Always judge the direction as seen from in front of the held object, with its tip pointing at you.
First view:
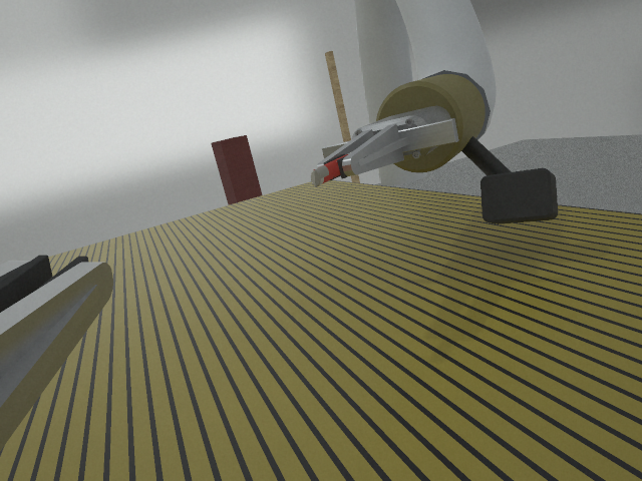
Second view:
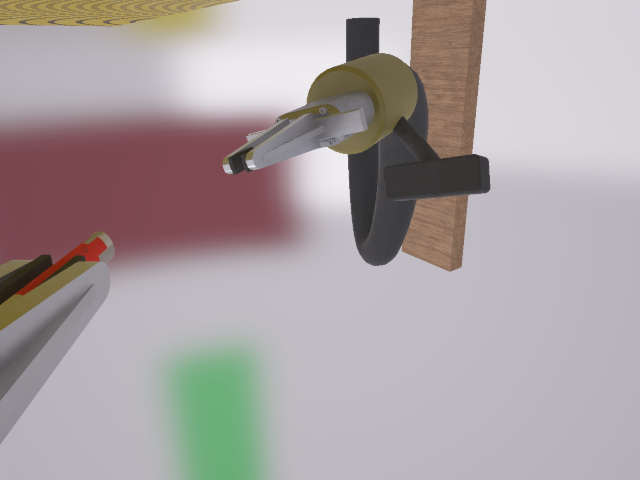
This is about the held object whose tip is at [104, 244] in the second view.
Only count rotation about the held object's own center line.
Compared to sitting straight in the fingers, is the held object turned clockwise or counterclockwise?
clockwise
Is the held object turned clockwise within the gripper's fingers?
yes
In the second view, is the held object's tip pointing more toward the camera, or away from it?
away
